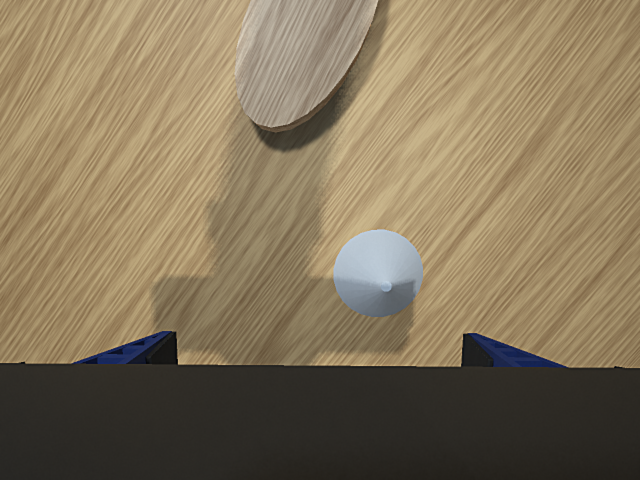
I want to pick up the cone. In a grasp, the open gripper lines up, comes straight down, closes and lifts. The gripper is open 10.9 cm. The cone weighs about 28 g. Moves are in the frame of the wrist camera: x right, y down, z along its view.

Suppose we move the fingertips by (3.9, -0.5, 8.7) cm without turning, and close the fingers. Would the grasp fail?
Yes

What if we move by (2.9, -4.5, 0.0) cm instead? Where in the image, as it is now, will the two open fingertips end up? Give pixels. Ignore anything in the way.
(253, 229) and (537, 231)

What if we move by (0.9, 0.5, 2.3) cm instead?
(217, 344) and (462, 346)

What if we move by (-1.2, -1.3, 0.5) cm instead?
(151, 311) and (426, 313)

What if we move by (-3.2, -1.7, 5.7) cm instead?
(157, 284) and (361, 286)

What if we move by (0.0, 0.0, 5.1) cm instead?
(214, 319) and (424, 321)

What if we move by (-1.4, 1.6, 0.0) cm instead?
(140, 388) and (424, 390)

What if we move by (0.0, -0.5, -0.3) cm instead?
(174, 337) and (464, 339)
